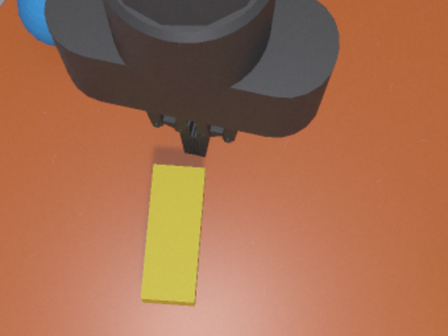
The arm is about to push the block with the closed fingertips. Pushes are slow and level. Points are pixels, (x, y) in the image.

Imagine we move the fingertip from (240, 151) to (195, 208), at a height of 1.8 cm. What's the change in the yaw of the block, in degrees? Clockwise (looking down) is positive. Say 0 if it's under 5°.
-14
